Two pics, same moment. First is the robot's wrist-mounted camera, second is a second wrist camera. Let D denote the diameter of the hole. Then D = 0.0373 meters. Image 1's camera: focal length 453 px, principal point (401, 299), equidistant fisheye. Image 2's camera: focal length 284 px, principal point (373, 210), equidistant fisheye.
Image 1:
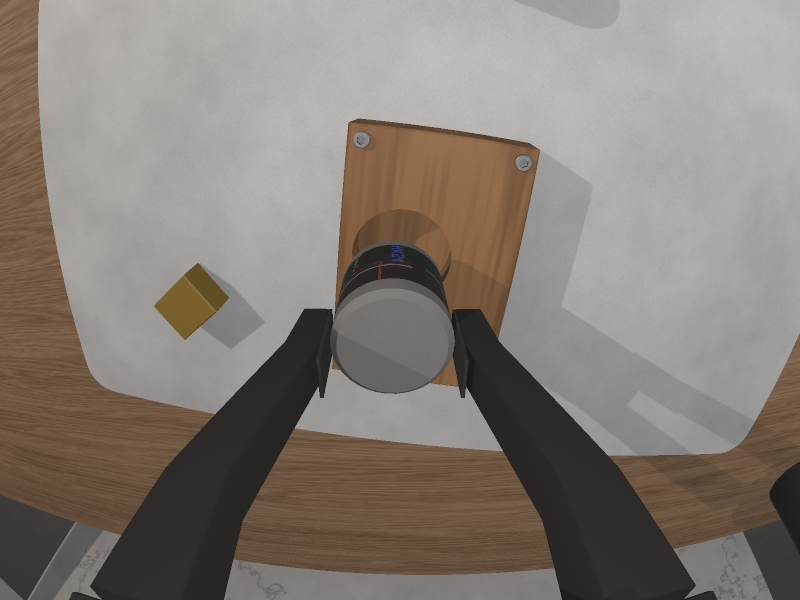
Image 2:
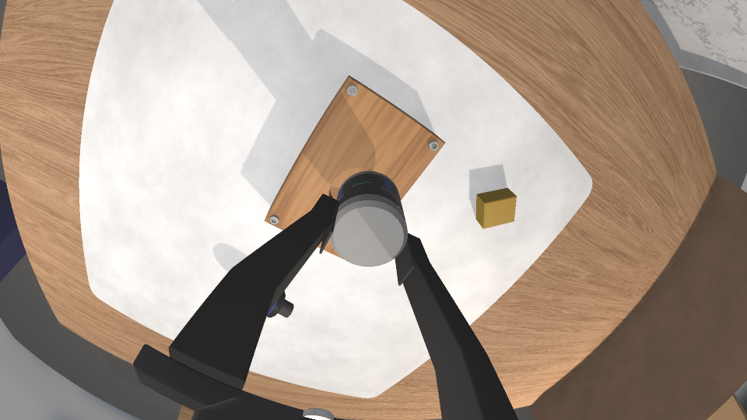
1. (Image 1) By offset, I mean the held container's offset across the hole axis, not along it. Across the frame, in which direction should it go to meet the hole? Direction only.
right
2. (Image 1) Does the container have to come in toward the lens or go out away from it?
in
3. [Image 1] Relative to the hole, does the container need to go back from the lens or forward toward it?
Forward toward the lens, 6 mm.
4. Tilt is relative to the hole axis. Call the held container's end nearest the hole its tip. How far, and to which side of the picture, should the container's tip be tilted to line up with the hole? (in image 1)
5.3° to the right
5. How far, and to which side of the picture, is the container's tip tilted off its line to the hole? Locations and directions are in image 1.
5.3° to the left
